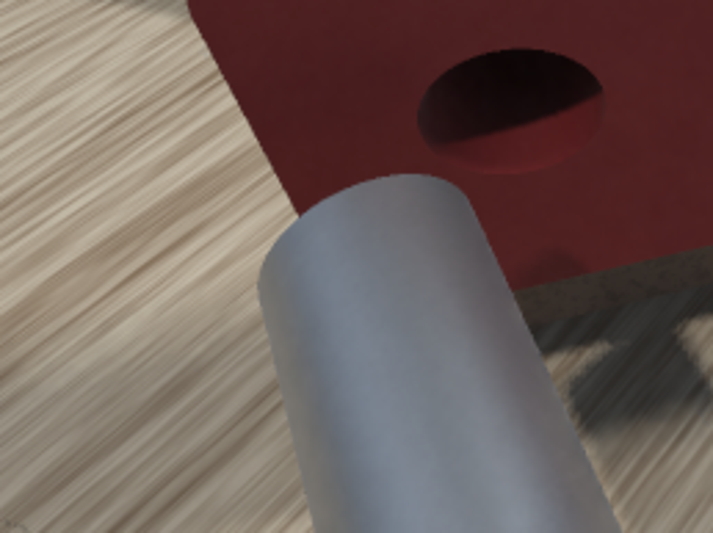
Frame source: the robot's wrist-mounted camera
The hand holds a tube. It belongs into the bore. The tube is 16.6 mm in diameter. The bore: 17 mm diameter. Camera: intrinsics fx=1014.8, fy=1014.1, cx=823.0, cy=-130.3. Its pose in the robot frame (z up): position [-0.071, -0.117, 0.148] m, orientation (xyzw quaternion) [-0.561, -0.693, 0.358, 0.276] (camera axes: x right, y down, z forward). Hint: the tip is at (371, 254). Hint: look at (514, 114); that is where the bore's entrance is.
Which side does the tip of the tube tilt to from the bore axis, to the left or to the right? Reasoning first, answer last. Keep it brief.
Tip at (371, 254)
20 mm back along its center line: (446, 467)
If it were straight, that would be at (340, 515)
The difference has a component of 105.1 px to the right
At about 16.22 px/mm, that's 105.1 / 16.22 = 6.5 mm
Its rear end leans asin(6.5 / 20) = 19° that way, so its tip points to the left
Answer: left
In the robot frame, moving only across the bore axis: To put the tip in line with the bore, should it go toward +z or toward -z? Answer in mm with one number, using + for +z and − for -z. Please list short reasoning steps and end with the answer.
Move to the right ≈ 11.1 mm, along [-0.44, 0.86, -0.26]
Move away from the viewer ≈ -2.4 mm, along [0.12, -0.23, -0.97]
z: 11.1 × -0.26 + -2.4 × -0.97 = -0.6 mm
Answer: -0.6
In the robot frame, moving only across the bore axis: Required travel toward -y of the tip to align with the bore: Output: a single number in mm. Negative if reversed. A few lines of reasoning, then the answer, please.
Move to the right ≈ 11.1 mm, along [-0.44, 0.86, -0.26]
Move away from the viewer ≈ -2.4 mm, along [0.12, -0.23, -0.97]
y: 11.1 × 0.86 + -2.4 × -0.23 = 10.1 mm
Answer: -10.1
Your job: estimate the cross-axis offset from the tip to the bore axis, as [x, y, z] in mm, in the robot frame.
[-5.1, 10.1, -0.6]
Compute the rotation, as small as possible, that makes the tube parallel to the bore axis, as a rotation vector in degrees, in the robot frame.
[0, 1, -20]
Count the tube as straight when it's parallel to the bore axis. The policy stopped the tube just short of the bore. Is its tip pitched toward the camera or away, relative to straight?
Its tip is pitched away from the camera.
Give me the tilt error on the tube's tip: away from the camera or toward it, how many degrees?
Away from the camera, 6°
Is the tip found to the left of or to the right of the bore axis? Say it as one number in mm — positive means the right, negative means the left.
-11.1
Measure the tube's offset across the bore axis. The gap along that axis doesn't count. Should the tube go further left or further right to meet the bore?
right
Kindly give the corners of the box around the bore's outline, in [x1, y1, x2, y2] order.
[417, 49, 606, 174]
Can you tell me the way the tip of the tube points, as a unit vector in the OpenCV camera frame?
[-0.56, -0.47, 0.68]
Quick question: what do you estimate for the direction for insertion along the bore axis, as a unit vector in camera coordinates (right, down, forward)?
[-0.25, -0.57, 0.78]
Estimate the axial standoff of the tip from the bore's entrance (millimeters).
12.6 mm
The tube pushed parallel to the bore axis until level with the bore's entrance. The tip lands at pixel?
(385, 135)
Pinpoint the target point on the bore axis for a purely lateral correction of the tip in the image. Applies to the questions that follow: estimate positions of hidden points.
(515, 227)
